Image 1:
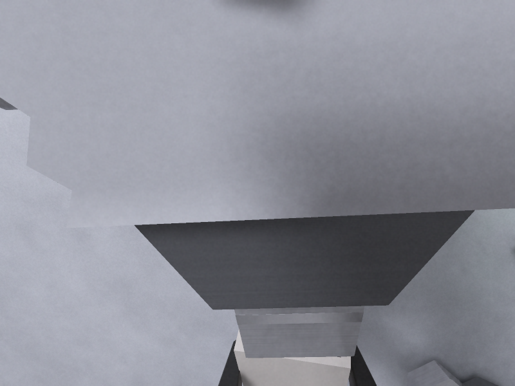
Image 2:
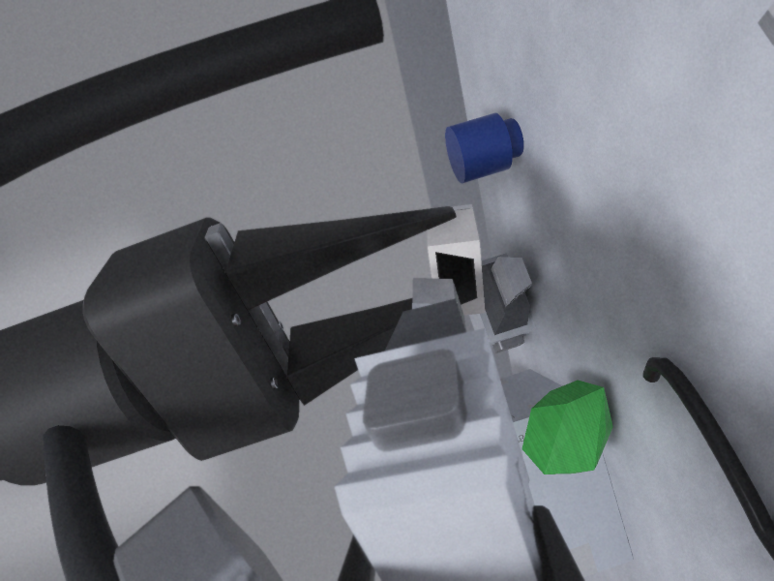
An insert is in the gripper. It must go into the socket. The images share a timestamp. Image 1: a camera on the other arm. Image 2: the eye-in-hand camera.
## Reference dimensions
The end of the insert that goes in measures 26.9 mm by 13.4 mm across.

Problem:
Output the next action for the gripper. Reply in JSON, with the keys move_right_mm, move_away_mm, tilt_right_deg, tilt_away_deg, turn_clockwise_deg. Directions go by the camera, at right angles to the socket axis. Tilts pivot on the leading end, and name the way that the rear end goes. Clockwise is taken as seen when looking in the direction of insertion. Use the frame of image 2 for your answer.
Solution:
{"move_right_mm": 6.8, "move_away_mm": -2.0, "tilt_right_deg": 0, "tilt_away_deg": 0, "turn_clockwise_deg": 9}
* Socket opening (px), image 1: (294, 327)
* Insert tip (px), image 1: (297, 333)
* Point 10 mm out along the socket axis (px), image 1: (293, 309)
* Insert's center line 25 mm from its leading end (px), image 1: (296, 277)
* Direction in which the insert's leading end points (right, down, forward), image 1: [0.09, 0.75, 0.66]
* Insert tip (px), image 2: (440, 301)
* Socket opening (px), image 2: (457, 280)
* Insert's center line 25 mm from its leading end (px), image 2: (443, 343)
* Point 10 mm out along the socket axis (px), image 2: (459, 295)
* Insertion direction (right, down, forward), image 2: [0.05, -0.54, 0.84]
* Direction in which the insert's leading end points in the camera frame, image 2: [0.05, -0.54, 0.84]
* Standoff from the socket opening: 10 mm
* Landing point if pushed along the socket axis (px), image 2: (439, 286)
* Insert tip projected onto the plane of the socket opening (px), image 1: (297, 350)
